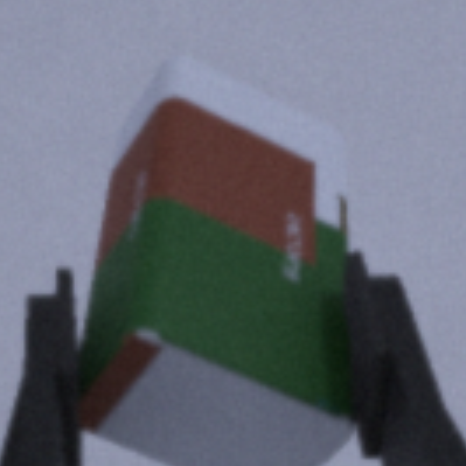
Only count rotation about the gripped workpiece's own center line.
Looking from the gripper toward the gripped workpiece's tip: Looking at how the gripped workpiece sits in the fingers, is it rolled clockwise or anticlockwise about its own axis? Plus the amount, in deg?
Clockwise, 30 deg
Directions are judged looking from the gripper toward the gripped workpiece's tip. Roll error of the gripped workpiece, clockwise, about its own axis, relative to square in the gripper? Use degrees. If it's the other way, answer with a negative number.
30
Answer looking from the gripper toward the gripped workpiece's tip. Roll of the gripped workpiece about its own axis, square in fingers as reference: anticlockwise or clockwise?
Clockwise
